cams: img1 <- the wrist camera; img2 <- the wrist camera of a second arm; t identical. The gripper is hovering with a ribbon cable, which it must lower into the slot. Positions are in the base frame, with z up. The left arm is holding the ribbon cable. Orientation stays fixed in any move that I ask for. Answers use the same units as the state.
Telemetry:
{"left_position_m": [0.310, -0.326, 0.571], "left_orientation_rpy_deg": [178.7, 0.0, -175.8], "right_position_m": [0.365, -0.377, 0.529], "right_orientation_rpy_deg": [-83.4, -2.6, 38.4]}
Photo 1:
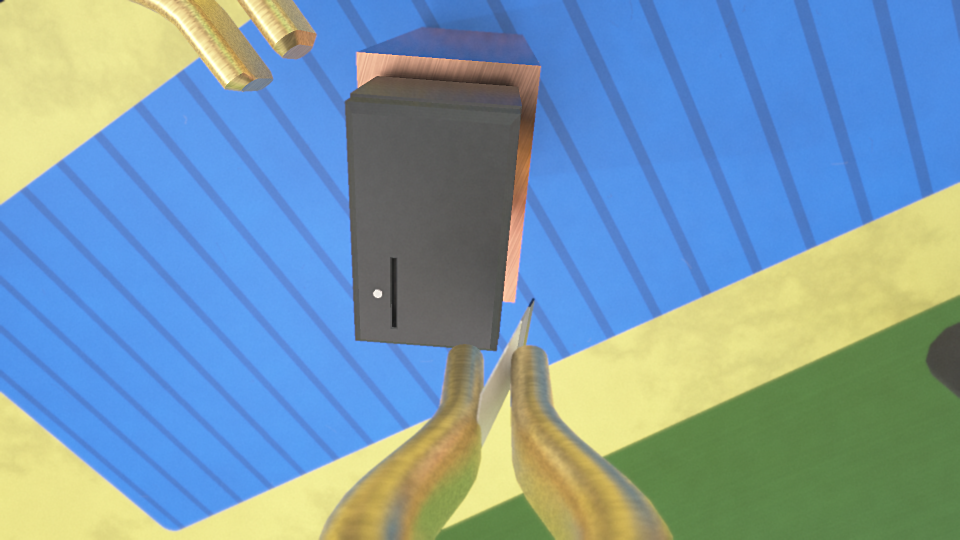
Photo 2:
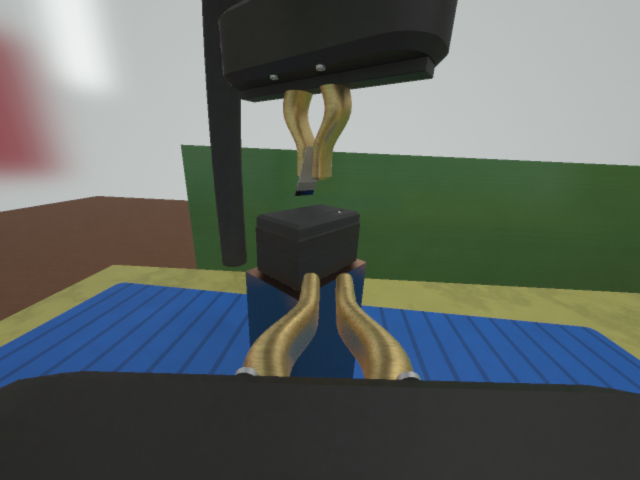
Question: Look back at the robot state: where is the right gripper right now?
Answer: [0.365, -0.377, 0.529]
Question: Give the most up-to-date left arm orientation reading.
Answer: [178.7, 0.0, -175.8]
